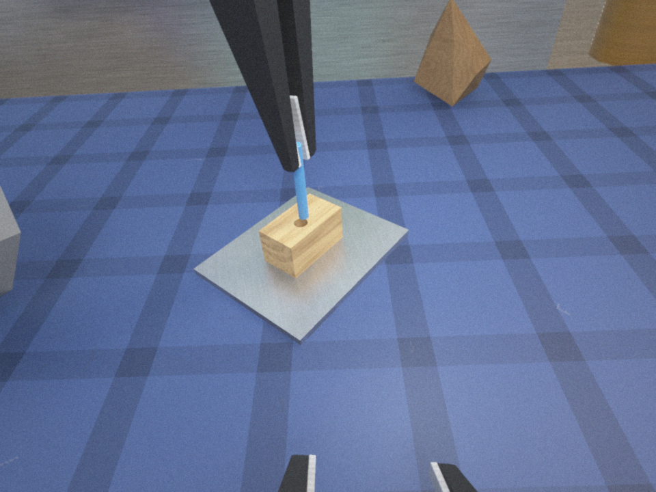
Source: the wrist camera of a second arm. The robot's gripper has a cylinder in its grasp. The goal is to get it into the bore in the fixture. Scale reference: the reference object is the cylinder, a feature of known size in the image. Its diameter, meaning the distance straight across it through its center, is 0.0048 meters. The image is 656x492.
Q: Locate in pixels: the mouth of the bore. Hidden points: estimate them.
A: [300, 222]
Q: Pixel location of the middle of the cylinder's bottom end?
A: [303, 216]
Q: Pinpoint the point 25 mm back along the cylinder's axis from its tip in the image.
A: [298, 170]
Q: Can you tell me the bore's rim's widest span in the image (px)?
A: 14 px
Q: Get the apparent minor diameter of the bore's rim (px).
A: 9 px
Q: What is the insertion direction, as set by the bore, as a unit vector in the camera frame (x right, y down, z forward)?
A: [0.05, 0.74, 0.67]
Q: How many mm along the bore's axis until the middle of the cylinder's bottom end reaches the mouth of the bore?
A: 1 mm
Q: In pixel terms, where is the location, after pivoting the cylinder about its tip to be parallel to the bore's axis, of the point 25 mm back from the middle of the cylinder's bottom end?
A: [298, 170]
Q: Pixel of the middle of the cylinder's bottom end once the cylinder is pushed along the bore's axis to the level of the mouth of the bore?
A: [304, 219]
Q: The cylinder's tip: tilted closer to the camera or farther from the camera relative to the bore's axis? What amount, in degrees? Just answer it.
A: 0 deg
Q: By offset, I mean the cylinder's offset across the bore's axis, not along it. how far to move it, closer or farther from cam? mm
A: closer, 2 mm
